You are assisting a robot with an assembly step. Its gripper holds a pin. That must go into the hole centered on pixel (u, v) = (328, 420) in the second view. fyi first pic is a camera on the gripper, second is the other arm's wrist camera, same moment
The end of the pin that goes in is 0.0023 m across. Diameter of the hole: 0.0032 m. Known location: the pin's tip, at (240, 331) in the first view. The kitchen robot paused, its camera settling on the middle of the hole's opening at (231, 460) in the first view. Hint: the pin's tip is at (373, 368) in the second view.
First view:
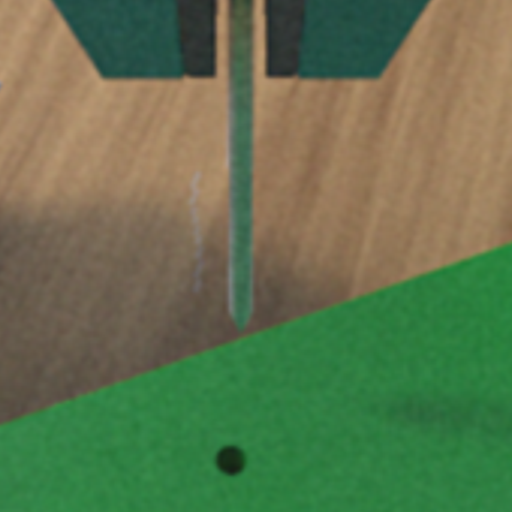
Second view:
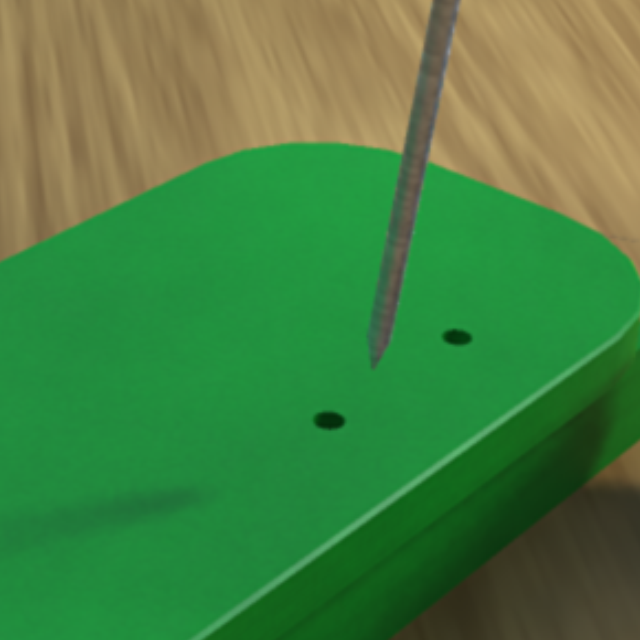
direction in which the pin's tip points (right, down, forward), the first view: [0.00, 0.79, 0.62]
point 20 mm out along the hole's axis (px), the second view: (340, 236)
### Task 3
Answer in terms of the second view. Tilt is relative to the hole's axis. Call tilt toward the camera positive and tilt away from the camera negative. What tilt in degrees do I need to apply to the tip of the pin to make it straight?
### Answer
+2.4°
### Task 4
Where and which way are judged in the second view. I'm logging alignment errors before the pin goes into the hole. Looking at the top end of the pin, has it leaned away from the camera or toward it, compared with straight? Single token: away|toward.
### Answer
toward
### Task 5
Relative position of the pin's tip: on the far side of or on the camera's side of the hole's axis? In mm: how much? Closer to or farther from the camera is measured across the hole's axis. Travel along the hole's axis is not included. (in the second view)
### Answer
camera's side, 7.0 mm
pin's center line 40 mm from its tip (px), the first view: (240, 23)
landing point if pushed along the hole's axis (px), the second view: (366, 465)
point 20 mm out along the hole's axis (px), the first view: (245, 351)
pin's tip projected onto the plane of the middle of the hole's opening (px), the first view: (233, 387)
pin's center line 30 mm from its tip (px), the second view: (431, 73)
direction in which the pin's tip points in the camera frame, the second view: [-0.16, 0.84, 0.51]
